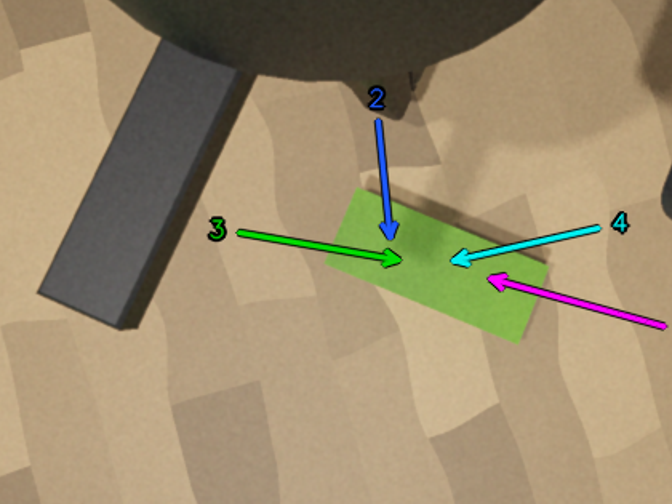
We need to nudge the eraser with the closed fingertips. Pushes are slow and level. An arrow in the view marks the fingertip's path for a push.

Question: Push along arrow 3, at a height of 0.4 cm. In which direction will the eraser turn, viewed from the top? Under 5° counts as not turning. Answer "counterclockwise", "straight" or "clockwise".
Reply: straight
